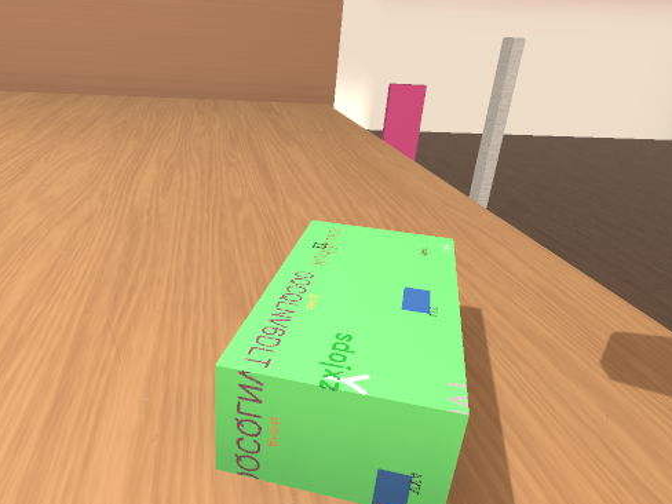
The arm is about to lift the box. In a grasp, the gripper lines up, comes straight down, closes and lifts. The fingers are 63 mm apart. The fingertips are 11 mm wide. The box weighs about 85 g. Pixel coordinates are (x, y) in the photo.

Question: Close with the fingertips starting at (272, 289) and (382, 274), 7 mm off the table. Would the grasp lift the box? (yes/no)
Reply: no
